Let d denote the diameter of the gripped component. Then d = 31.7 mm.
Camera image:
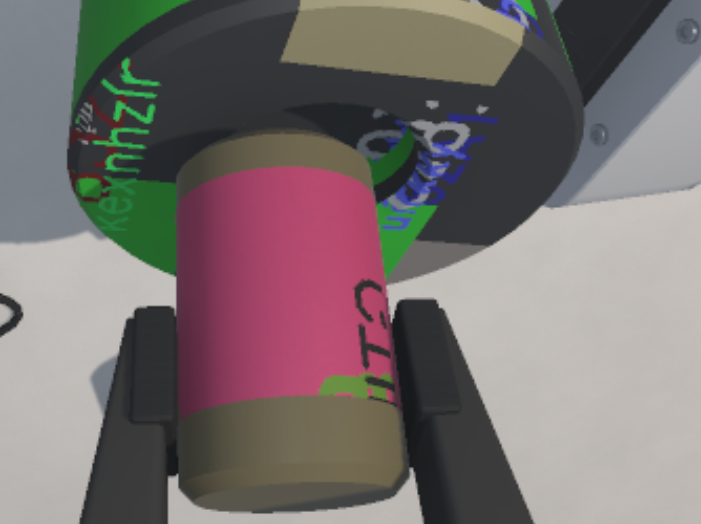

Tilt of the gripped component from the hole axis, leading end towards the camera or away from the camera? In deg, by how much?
Towards, 7.8°
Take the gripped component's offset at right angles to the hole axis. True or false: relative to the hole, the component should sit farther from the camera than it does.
True
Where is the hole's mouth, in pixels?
[317, 175]
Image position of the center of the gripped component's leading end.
[272, 170]
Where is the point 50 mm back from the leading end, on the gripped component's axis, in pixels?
[294, 496]
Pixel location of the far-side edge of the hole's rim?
[321, 228]
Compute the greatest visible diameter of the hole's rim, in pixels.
205 px
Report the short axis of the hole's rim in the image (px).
116 px
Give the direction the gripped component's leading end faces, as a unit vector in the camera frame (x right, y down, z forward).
[-0.04, -0.86, 0.50]
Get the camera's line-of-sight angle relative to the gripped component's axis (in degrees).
62.8°
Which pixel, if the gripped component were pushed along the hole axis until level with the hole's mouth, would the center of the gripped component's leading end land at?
[270, 149]
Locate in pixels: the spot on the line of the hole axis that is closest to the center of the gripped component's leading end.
[320, 196]
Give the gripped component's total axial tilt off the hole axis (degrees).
7.8°
